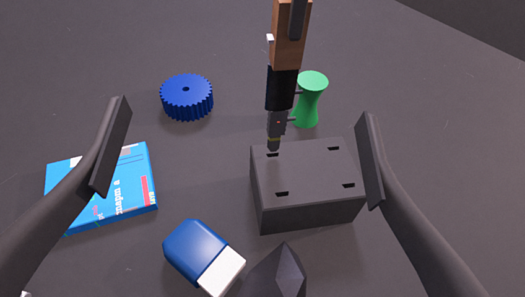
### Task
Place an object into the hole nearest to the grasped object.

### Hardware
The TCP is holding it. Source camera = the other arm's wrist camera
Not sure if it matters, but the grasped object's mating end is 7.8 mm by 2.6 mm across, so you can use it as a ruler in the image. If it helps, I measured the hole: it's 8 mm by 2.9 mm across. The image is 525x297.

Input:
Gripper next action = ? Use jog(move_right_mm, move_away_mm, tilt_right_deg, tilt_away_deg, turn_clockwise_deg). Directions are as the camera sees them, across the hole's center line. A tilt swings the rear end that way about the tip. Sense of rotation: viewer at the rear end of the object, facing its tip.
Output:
jog(0.0, 0.0, 0, 0, 0)
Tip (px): [273, 150]
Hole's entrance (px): [272, 155]
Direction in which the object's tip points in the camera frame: [-0.05, 0.63, 0.78]
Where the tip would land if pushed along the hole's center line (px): [272, 155]
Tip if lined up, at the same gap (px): [273, 150]
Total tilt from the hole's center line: 0°
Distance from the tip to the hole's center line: 0 mm
